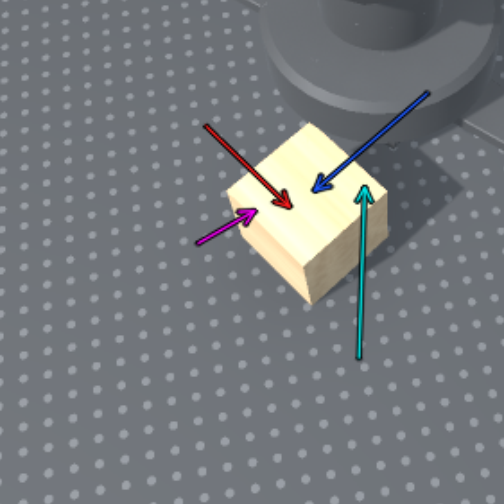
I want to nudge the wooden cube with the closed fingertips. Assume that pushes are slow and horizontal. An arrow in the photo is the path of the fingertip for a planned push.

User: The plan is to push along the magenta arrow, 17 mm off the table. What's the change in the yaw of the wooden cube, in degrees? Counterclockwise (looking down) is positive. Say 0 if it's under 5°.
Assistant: -12

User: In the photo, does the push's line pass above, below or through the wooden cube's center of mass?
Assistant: Above it

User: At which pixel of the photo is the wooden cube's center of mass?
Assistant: [311, 214]

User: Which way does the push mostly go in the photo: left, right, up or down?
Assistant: right

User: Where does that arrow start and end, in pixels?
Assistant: From [197, 243] to [254, 210]
